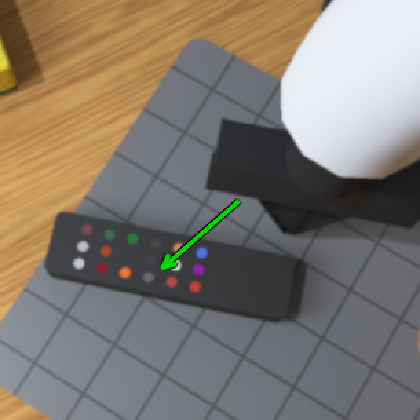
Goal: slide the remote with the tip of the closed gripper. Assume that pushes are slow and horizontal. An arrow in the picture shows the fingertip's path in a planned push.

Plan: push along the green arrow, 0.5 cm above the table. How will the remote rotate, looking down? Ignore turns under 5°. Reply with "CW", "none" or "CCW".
none
